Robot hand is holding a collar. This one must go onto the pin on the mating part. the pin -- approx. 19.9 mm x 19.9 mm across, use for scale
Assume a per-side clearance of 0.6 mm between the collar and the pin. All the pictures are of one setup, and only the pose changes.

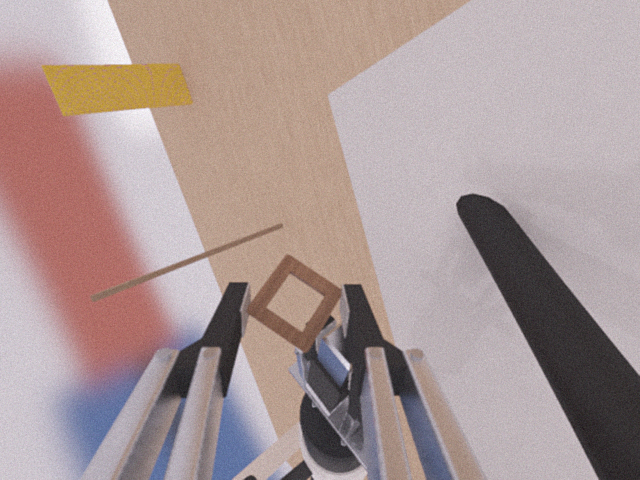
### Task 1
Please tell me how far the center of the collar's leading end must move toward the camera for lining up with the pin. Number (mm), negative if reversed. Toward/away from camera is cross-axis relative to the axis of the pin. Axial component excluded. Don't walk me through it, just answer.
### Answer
10

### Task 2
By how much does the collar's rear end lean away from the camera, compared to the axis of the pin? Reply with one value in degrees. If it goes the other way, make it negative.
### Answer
-17.4

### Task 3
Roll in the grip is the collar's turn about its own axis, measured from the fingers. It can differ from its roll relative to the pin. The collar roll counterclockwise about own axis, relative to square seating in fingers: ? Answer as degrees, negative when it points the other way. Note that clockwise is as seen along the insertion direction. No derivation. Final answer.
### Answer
-32.3
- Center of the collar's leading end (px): (295,302)

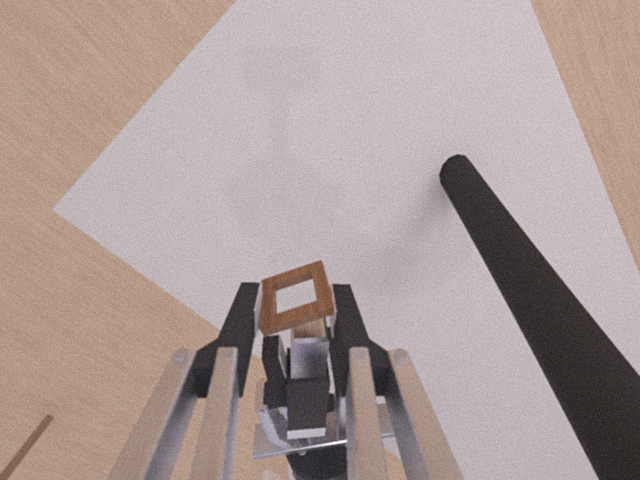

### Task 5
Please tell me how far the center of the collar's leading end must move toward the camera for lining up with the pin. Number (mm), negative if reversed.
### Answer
-1

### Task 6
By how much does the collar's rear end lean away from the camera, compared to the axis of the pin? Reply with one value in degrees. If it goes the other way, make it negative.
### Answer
-1.4

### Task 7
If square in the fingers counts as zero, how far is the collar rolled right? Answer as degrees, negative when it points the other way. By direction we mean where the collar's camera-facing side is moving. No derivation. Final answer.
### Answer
5.7
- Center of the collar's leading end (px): (296,298)

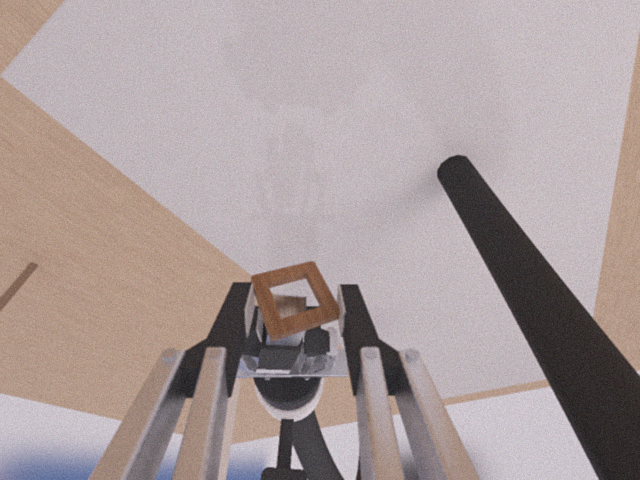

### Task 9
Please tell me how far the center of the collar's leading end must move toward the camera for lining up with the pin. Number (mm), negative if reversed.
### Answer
-3

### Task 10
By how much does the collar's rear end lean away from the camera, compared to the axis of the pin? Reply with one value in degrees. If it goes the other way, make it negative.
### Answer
8.5

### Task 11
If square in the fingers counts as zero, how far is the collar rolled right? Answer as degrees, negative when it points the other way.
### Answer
22.0
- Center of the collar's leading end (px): (294,299)

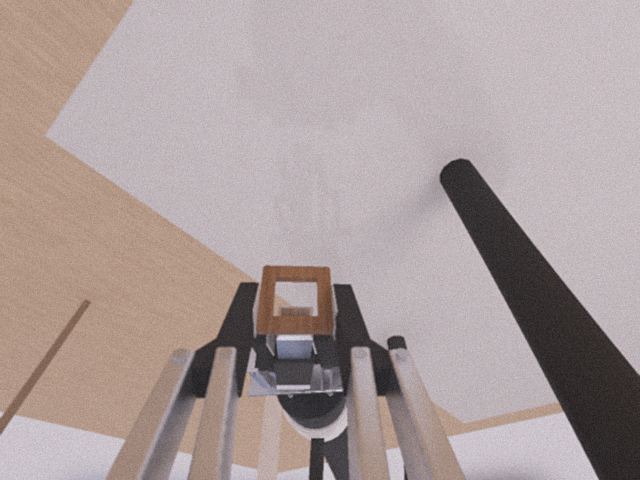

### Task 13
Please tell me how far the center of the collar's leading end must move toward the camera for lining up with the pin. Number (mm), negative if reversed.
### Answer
0

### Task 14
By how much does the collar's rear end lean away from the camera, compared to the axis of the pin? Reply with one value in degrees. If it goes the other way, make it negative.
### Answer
0.0

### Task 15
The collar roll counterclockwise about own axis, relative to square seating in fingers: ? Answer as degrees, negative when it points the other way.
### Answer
0.0
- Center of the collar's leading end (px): (295,300)

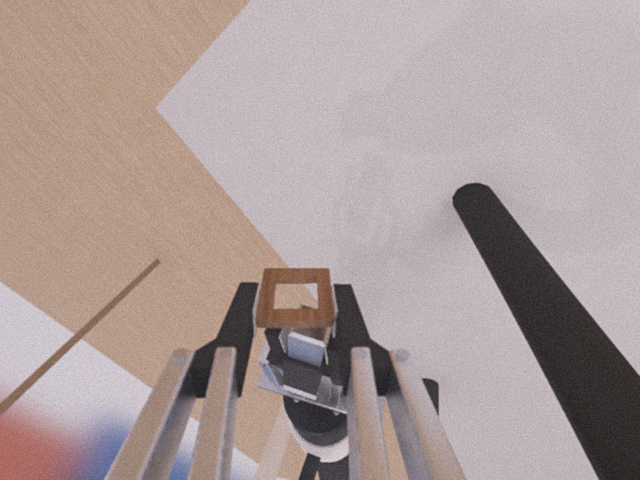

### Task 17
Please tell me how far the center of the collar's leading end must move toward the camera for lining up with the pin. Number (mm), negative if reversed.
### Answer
4

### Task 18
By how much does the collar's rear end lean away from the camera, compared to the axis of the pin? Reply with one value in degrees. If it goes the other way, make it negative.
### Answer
13.1

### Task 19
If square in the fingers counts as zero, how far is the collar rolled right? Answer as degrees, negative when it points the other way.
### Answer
-0.2
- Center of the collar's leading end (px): (296,298)

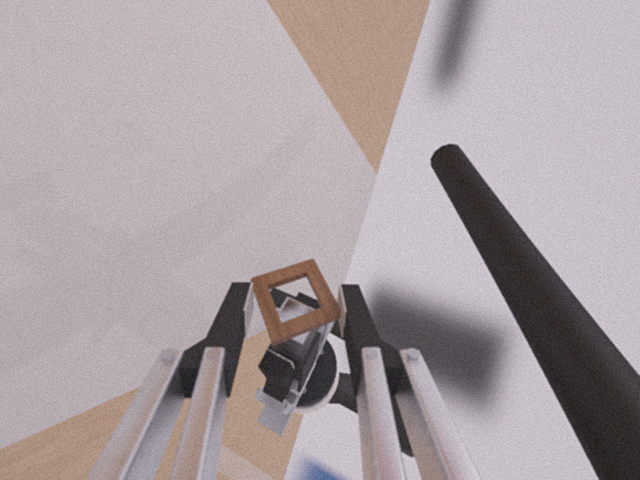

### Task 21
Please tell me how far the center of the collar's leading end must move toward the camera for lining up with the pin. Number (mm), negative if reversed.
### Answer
3

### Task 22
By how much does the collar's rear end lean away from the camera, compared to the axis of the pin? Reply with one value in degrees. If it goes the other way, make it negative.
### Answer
0.0

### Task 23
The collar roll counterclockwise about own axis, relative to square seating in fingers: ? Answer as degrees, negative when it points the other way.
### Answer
22.8
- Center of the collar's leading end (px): (294,300)

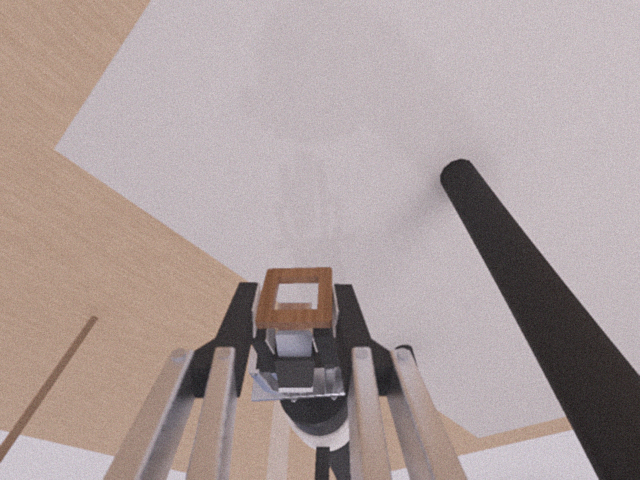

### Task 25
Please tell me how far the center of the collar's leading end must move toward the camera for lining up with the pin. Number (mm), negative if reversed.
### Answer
-2

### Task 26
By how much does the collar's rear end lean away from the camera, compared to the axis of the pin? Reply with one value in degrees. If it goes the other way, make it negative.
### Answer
10.9

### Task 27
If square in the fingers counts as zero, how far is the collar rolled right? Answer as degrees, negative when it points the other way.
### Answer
-4.3
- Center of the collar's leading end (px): (297,299)

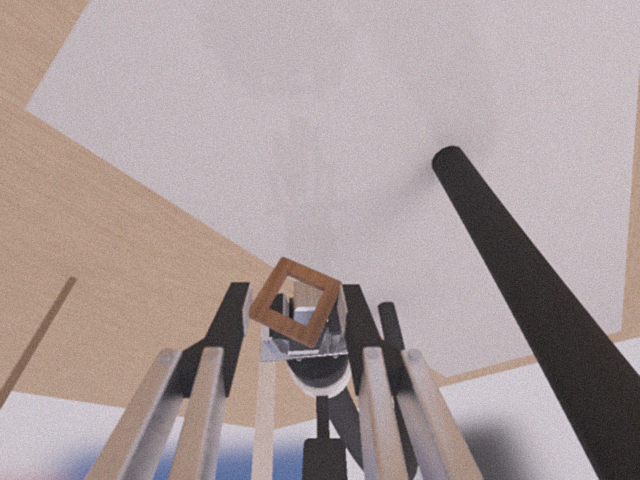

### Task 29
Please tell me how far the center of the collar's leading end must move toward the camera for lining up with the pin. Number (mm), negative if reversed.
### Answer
-17

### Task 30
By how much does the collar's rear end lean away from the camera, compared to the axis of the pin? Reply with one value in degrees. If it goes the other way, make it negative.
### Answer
-0.5

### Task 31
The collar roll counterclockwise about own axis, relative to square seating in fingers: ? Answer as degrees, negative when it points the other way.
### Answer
-25.4
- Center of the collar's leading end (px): (296,301)
